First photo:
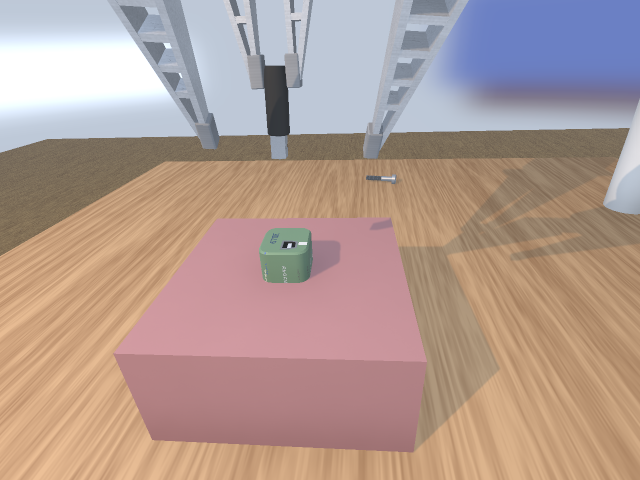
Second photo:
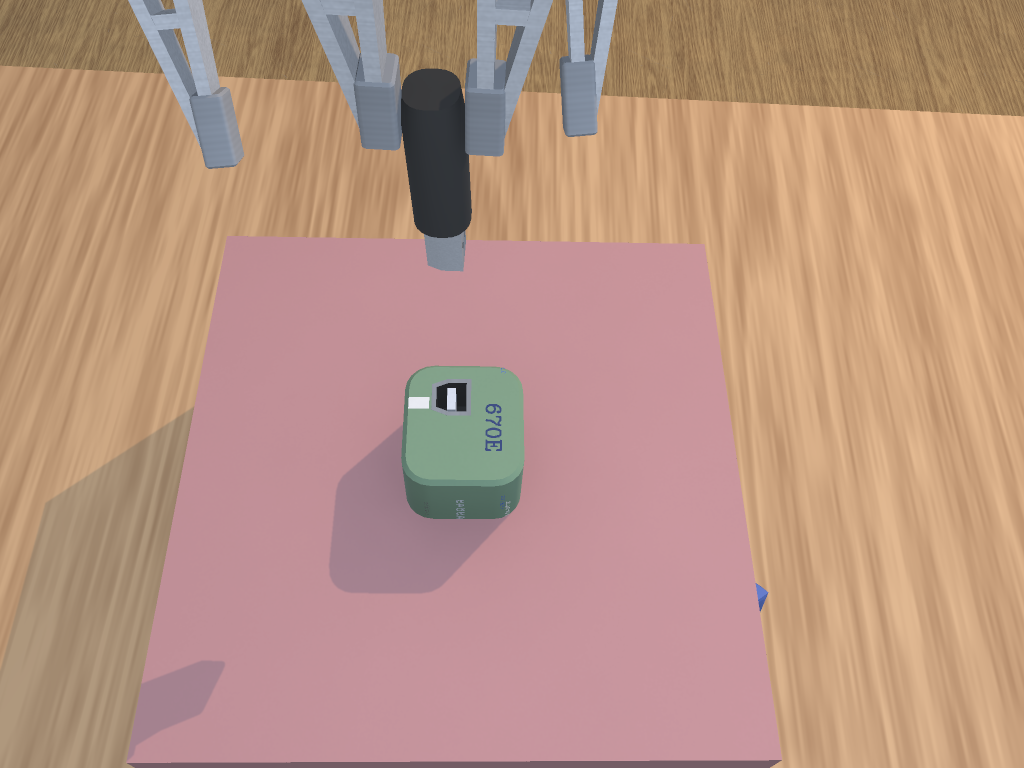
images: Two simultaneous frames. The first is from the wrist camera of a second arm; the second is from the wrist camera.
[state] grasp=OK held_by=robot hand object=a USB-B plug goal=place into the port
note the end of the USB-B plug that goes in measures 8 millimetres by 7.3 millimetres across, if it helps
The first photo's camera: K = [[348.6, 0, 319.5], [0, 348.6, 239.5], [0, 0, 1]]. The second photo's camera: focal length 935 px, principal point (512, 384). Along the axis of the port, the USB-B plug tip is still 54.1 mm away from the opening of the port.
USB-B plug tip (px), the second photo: (446, 255)

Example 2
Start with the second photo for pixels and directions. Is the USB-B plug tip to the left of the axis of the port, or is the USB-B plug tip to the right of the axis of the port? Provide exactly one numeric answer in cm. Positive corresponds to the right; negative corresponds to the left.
0.0

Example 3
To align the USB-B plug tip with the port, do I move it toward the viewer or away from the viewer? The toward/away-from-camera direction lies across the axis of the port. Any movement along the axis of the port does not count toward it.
Toward

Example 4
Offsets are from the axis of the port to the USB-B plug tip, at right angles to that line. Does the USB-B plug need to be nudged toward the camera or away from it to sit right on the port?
Toward it
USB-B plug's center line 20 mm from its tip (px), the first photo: (278, 117)

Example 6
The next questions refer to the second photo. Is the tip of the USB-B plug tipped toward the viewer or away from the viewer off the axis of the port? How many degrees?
0°
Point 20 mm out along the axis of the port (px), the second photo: (449, 353)
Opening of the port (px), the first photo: (289, 244)
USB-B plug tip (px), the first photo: (280, 157)

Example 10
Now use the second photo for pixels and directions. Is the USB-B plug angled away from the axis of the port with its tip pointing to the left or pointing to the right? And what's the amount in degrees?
2° right
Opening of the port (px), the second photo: (451, 397)
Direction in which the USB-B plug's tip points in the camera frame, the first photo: [0.00, 0.88, 0.48]
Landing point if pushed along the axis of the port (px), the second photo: (451, 391)
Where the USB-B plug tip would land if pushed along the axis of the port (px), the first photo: (288, 246)
